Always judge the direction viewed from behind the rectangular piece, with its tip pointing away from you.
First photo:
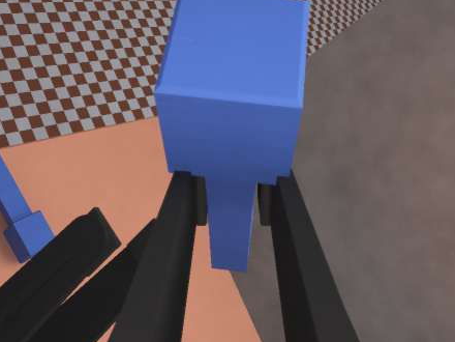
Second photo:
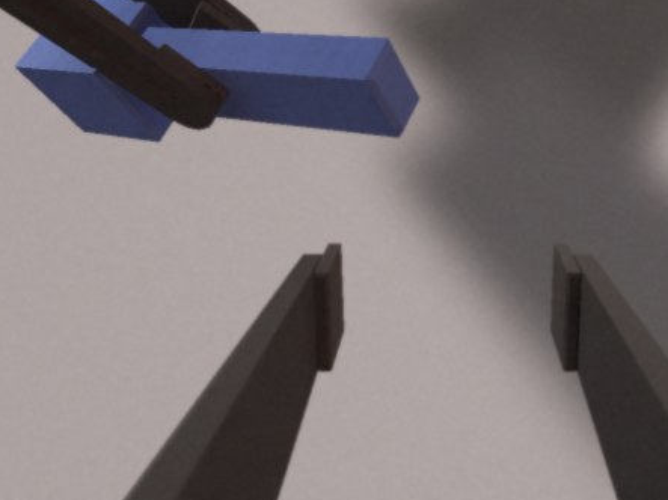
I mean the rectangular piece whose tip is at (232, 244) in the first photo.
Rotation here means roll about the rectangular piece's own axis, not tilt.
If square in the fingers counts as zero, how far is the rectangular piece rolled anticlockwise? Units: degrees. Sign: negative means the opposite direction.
-7
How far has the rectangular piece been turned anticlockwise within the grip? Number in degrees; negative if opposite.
-7
